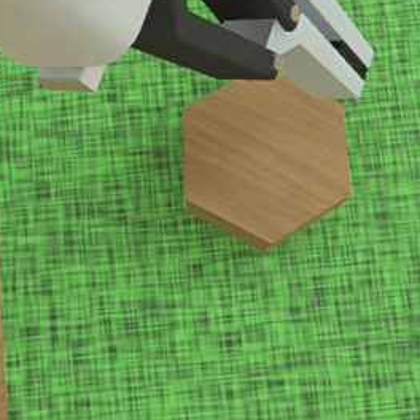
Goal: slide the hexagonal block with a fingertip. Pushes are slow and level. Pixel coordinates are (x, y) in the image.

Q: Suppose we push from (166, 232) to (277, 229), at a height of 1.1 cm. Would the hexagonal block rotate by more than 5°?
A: Yes
